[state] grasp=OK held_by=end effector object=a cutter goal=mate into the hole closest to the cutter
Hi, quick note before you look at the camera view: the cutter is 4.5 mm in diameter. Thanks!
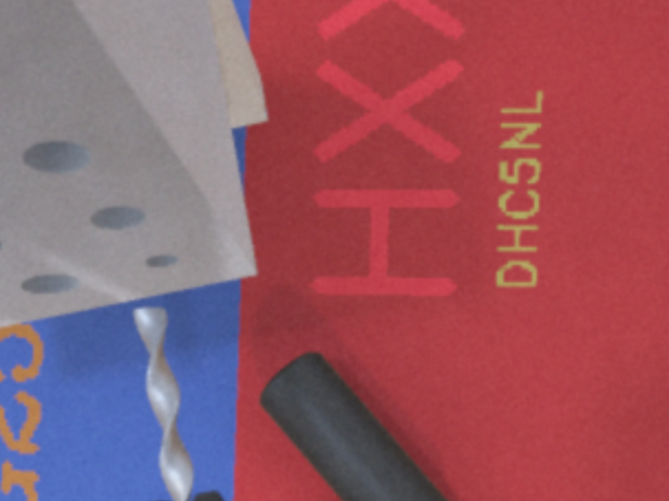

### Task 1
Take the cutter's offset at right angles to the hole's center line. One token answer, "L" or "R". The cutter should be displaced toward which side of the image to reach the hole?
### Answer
R
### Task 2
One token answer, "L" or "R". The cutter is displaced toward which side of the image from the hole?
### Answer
L
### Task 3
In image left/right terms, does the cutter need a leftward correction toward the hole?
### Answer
No
